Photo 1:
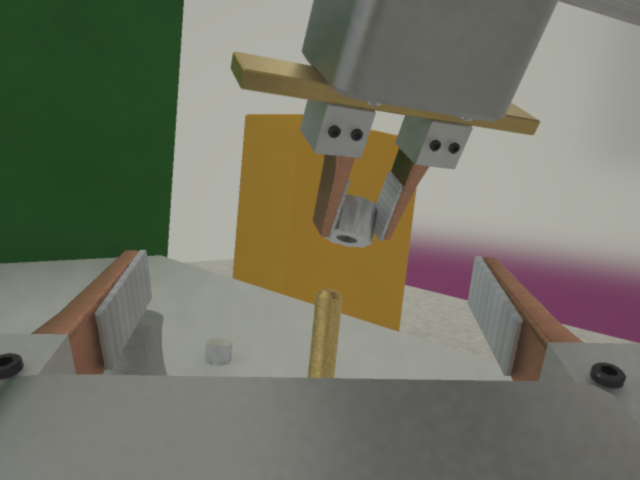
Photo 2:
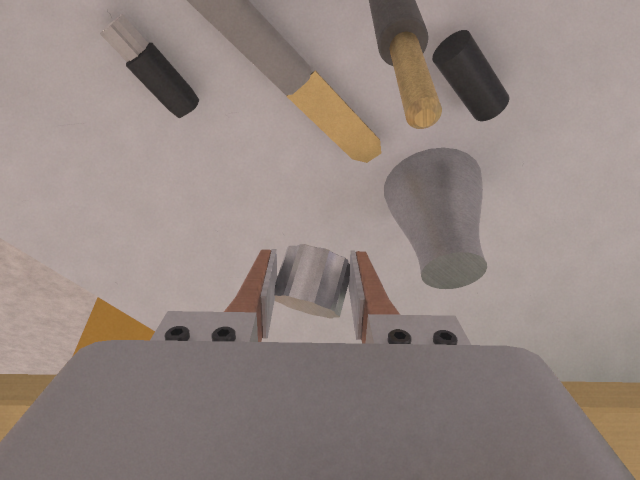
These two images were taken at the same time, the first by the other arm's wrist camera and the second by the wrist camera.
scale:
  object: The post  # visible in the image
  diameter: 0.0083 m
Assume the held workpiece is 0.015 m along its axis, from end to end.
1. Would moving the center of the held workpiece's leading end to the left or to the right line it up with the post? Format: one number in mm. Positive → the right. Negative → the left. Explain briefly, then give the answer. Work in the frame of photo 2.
Leading end at x=319, y=257, post at x=424, y=118
Gap along the axis ≈ 11.0 mm
Pushed straight on, it lands at x=320, y=229
Its miss has a component of 113.3 px to the left
Scale that way ≈ 3.77 px/mm
Offset = 113.3 / 3.77 = 30.1 mm
Answer: 30.1

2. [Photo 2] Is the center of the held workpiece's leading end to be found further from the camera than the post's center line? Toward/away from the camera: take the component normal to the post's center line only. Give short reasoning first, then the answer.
Photo 2: leading end at x=319, y=257, post at x=424, y=118
Photo 1: leading end at x=346, y=239, post at x=329, y=290
Let g be the gap along the axis, d the offset away from photo 2's camera, and s the offset to the right in photo 2
s ≈ -30.1 mm
In photo 2 it looks 26.8 mm out along the axis: 0.58 g + 0.78 d + 0.22 s = 26.8
In photo 1 it looks 20.4 mm out along the axis: 0.98 g + 0.17 d - 0.12 s = 20.4
Solving: g = 11.1 mm, d = 34.6 mm
Answer: yes

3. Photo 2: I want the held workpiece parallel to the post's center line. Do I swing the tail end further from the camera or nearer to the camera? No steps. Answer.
nearer

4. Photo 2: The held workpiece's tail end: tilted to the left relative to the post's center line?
yes
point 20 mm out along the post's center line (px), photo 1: x=336, y=225
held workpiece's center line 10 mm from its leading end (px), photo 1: x=351, y=215
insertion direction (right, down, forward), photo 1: [-0.10, 0.99, 0.12]
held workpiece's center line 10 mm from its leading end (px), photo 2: x=310, y=290
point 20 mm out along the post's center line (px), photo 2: x=441, y=176
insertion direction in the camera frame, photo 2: [0.01, -0.77, 0.64]
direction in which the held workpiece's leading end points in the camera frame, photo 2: [0.27, -0.90, 0.34]
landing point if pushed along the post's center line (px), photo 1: x=343, y=266
